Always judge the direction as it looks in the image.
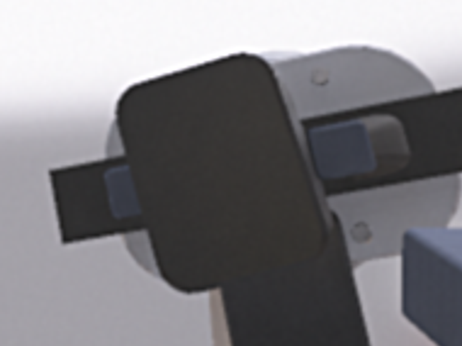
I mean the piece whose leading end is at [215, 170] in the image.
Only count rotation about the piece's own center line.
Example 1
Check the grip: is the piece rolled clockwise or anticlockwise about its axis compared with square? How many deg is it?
4 degrees anticlockwise
